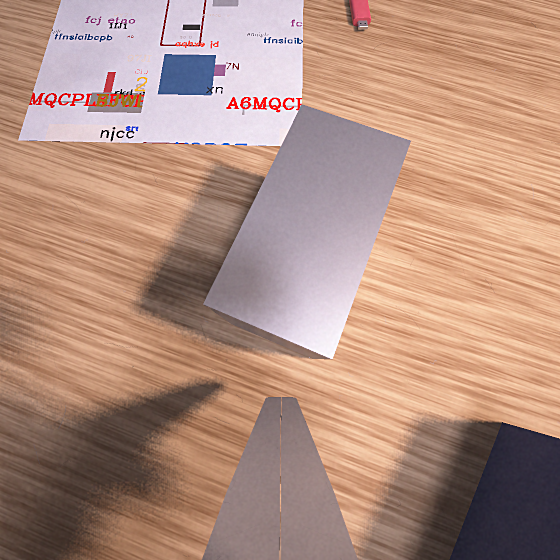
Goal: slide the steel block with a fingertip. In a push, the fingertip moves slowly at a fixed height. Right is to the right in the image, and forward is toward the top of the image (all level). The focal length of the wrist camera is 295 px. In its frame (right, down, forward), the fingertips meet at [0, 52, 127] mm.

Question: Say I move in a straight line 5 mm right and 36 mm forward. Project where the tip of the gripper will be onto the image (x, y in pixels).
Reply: [292, 317]

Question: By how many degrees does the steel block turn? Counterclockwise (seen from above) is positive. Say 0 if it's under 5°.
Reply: 0

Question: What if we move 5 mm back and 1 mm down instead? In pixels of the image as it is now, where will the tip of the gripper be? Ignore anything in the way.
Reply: [281, 412]

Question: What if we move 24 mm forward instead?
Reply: [281, 343]

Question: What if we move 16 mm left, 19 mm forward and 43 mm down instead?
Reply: [254, 356]
